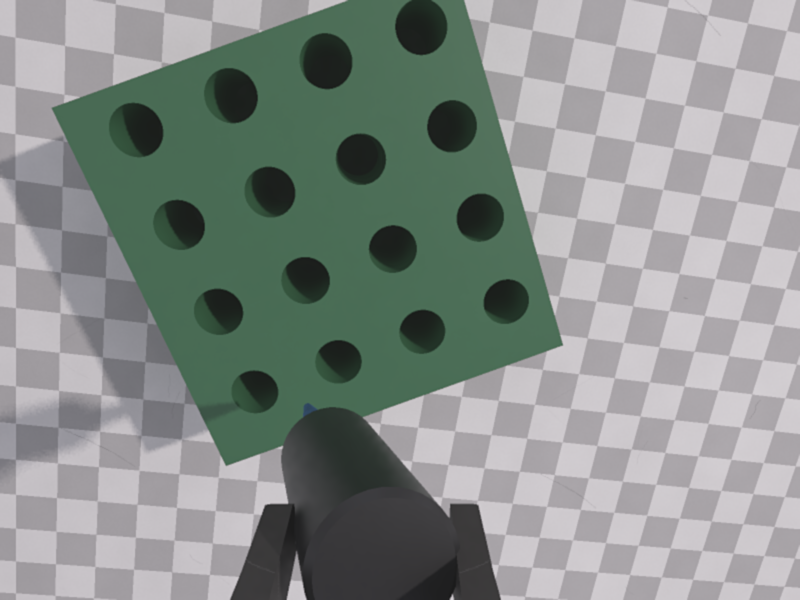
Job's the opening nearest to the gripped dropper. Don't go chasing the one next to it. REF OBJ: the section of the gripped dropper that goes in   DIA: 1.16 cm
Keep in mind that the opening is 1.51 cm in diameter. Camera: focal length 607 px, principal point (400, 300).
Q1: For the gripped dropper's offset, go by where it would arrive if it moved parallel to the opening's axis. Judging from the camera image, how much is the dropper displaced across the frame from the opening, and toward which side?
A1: 8 mm toward the left
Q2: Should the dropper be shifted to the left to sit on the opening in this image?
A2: No
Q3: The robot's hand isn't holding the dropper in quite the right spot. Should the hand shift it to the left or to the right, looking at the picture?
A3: It should shift it to the right.
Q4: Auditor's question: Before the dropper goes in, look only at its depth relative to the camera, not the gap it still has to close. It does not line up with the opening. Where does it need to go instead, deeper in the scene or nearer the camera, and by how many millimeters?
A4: Nearer the camera, 3 mm
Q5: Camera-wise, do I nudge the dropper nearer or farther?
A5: nearer
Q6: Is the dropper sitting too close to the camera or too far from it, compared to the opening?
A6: Too far
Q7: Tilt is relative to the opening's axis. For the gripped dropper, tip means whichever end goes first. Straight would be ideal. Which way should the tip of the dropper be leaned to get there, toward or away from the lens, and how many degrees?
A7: Toward the lens, 14.1°
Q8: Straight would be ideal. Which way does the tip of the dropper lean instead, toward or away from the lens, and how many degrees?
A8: Away from the lens, 14.1°
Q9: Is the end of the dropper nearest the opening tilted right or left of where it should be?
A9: left
